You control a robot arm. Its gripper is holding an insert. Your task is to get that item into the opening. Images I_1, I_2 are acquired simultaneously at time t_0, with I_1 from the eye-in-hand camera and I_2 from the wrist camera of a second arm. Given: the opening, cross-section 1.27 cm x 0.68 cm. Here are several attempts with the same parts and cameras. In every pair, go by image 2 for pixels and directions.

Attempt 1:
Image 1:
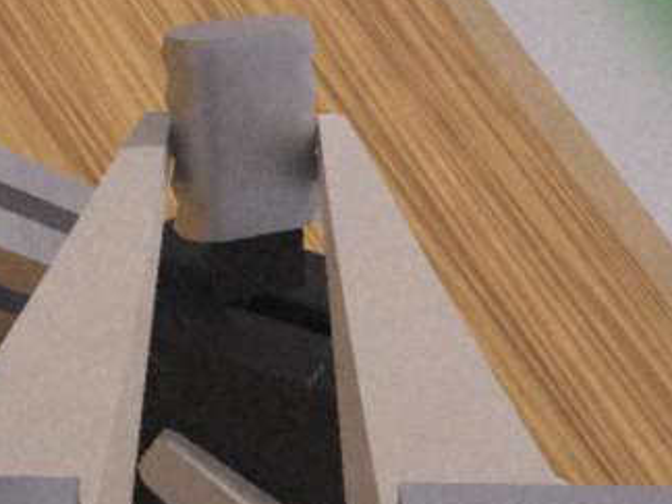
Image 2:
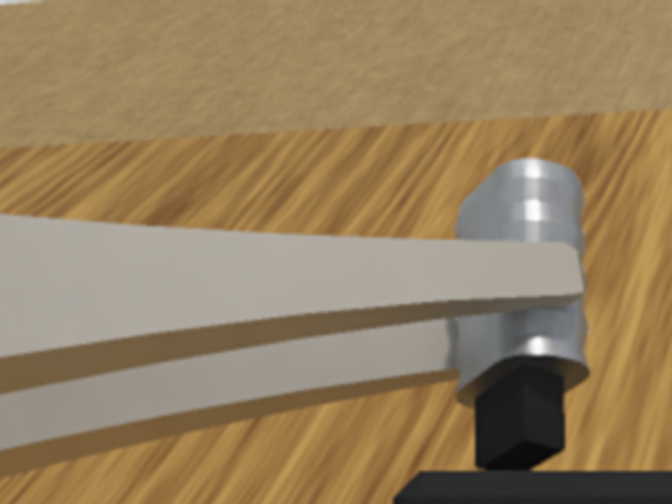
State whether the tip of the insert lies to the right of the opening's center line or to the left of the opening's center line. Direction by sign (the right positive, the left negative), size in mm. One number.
-0.5
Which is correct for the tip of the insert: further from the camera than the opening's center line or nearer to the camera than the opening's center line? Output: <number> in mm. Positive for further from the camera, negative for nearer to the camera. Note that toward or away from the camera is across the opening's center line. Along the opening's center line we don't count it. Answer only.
4.6

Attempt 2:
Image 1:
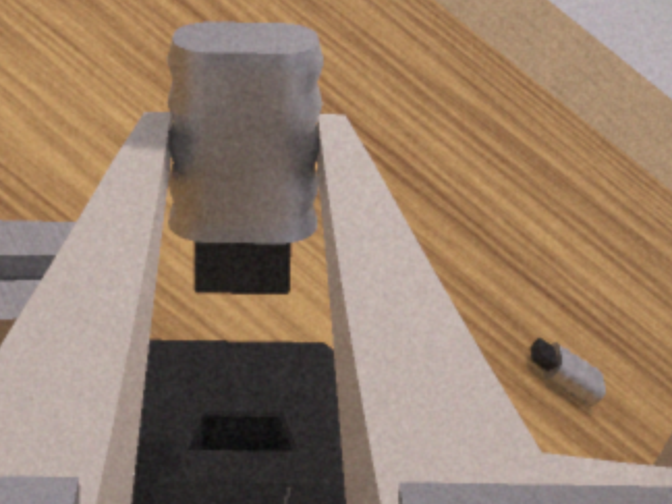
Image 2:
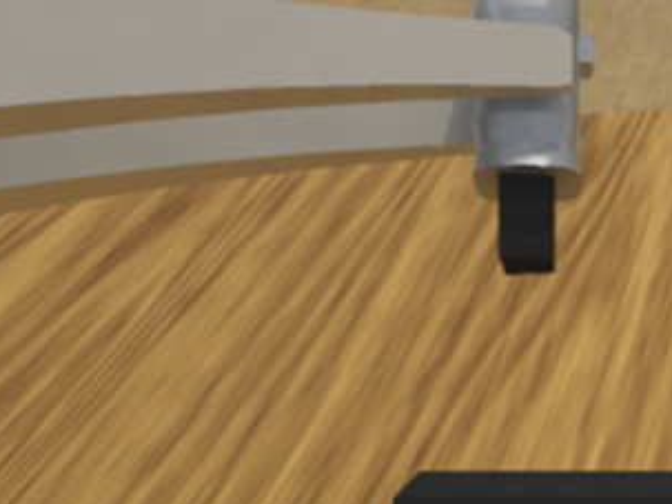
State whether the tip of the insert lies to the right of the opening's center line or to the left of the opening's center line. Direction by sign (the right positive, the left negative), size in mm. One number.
0.1
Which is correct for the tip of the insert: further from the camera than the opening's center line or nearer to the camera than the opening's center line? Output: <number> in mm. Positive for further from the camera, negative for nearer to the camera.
0.1
